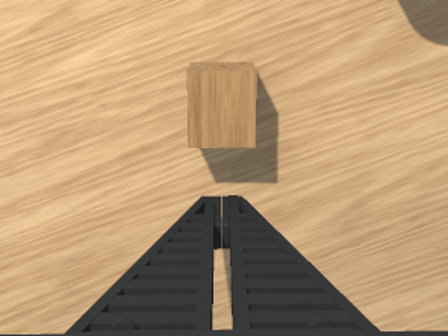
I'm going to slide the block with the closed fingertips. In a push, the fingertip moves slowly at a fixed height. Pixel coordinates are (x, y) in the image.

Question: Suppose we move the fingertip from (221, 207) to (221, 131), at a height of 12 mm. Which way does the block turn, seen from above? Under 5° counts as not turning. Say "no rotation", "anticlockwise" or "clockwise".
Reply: no rotation

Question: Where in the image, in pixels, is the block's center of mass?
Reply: (221, 103)
